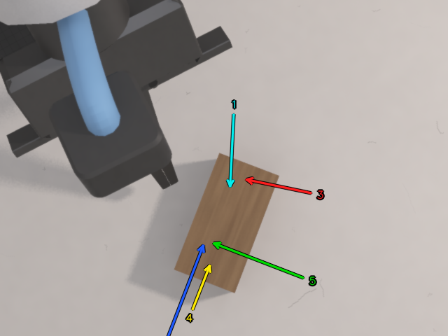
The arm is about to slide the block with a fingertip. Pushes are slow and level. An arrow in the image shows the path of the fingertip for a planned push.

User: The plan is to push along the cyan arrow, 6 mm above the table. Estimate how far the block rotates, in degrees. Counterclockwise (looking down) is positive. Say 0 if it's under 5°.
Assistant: 0
